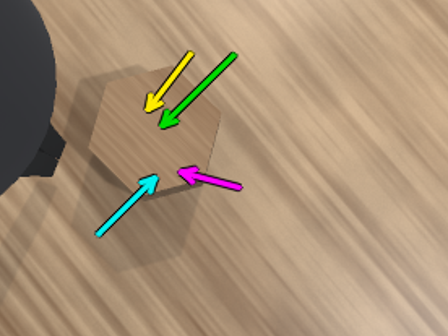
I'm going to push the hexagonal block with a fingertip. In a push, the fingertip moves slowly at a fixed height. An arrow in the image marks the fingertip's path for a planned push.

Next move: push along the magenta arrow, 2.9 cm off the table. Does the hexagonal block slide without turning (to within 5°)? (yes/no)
no
